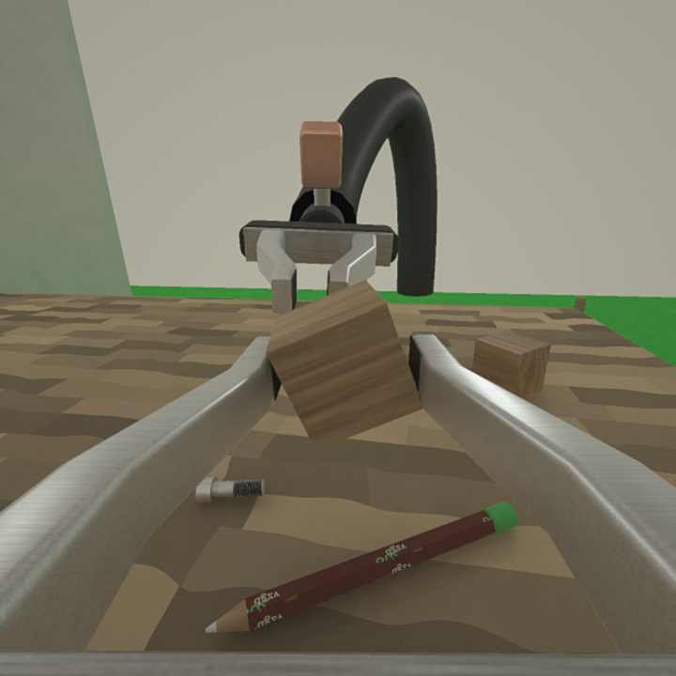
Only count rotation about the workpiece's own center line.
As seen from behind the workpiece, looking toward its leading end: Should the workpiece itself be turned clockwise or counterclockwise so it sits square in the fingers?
Clockwise
